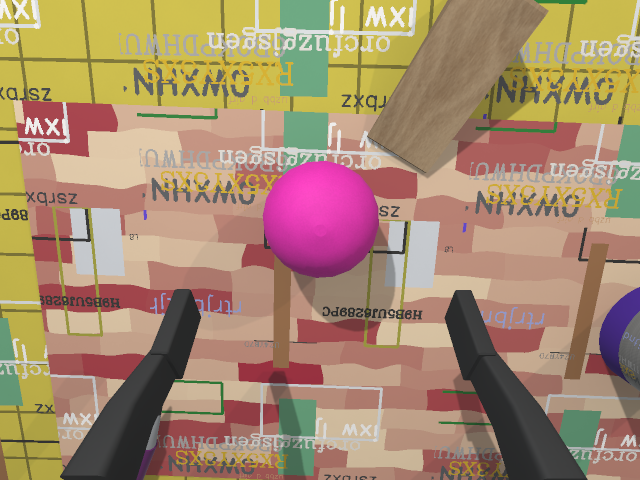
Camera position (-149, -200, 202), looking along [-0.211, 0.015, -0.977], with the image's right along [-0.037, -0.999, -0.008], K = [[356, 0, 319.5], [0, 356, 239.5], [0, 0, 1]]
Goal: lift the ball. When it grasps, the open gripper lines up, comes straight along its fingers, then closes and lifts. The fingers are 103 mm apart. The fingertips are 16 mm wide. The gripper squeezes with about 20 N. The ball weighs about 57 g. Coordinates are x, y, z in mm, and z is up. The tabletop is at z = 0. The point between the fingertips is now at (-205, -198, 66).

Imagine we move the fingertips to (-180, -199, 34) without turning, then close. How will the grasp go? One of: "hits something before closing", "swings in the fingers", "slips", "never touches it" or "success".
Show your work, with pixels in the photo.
Open fingertips: (216, 228) and (430, 228)
Their height above the table: 34 mm
Way in: clear.
The fingers overlap it by 22 mm from their tips.
Width at the pads: 54 mm
Once gripped, the pads press on it about 15° from head-on.
Weight: about 57 g
Center of mass: (320, 219)
The pads can hold that.
Answer: success
